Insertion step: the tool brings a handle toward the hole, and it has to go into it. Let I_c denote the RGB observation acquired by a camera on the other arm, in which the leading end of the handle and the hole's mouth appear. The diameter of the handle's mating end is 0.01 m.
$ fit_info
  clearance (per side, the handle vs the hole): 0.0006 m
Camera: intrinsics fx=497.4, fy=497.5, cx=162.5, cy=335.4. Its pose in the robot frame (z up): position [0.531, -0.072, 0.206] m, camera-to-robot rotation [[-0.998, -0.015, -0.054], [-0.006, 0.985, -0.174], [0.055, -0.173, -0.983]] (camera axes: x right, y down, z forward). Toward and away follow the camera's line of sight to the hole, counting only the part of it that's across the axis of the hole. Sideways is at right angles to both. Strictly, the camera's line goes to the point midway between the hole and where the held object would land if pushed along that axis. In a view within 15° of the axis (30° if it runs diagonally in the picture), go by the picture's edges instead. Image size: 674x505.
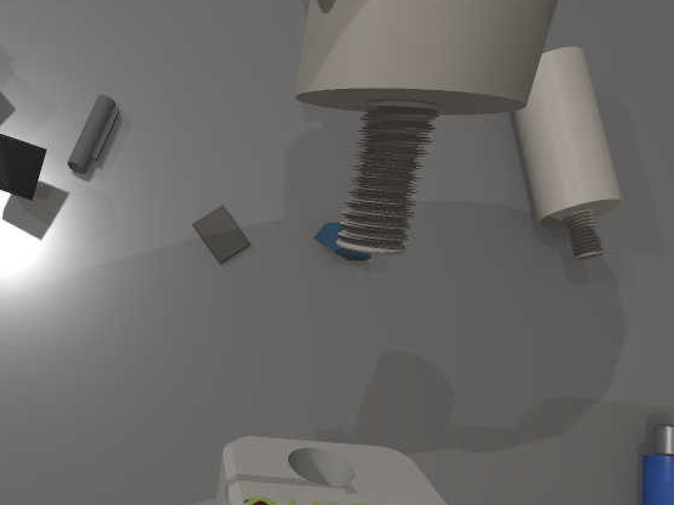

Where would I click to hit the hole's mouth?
[320, 465]
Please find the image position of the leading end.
[369, 248]
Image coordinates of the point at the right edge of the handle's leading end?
[404, 253]
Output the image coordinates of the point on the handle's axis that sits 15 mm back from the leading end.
[393, 140]
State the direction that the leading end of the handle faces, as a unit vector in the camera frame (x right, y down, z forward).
[-0.08, 0.94, 0.35]
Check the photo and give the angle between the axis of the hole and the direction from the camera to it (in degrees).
58
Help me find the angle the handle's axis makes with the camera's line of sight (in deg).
82
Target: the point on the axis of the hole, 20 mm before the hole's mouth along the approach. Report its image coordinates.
[344, 360]
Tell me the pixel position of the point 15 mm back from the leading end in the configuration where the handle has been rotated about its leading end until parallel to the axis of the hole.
[393, 140]
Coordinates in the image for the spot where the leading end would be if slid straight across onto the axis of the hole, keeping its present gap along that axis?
[369, 248]
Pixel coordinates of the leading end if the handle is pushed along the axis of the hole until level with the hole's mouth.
[320, 465]
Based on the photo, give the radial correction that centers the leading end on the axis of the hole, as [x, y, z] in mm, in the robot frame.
[0.0, 0.0, 0.0]
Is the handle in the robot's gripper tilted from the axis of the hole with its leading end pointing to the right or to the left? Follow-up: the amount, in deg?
0 degrees
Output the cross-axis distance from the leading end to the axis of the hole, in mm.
0.0
